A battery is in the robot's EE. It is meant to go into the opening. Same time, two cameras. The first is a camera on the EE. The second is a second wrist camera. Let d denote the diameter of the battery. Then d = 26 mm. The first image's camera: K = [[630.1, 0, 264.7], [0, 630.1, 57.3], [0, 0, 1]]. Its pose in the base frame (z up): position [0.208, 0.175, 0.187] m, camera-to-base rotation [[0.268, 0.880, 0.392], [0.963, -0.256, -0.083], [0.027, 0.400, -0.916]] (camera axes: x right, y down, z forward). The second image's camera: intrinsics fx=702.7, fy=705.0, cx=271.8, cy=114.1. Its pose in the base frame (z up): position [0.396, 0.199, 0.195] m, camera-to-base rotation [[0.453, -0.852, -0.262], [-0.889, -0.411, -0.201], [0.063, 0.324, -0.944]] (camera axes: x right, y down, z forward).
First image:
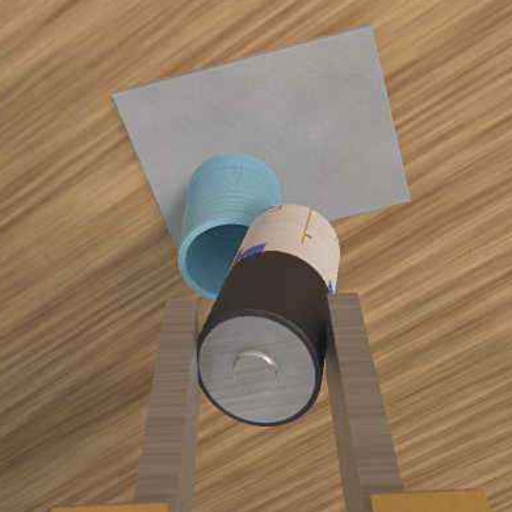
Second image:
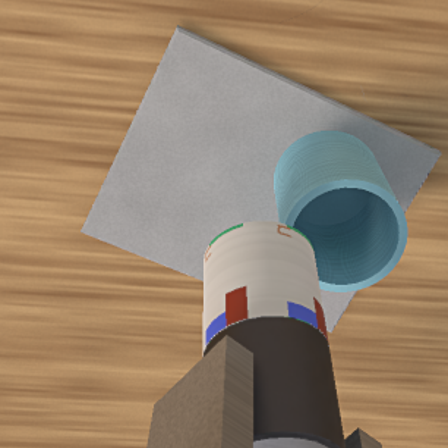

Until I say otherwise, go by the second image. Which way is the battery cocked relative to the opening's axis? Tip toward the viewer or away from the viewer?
toward
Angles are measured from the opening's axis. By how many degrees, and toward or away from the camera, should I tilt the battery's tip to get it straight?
17.2 degrees, away from the camera.
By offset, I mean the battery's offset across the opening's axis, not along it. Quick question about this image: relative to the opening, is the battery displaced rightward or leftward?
It's displaced leftward.
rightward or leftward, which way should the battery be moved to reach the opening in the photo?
rightward
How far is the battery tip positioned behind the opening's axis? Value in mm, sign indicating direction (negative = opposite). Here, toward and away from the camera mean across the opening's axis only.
-6
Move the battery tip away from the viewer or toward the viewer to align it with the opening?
away
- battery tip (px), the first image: x=292, y=247
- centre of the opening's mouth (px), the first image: x=231, y=261
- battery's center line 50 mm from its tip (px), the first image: x=255, y=370
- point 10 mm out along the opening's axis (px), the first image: x=230, y=285
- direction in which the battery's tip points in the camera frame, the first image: [0.19, -0.19, 0.96]
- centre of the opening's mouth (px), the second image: x=345, y=237
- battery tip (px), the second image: x=259, y=259
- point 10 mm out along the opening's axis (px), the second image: x=352, y=258
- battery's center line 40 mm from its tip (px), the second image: x=271, y=420
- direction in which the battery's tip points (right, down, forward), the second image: [-0.07, -0.59, 0.80]
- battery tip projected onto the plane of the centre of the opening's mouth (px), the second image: x=257, y=236
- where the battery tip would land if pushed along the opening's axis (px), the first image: x=289, y=221
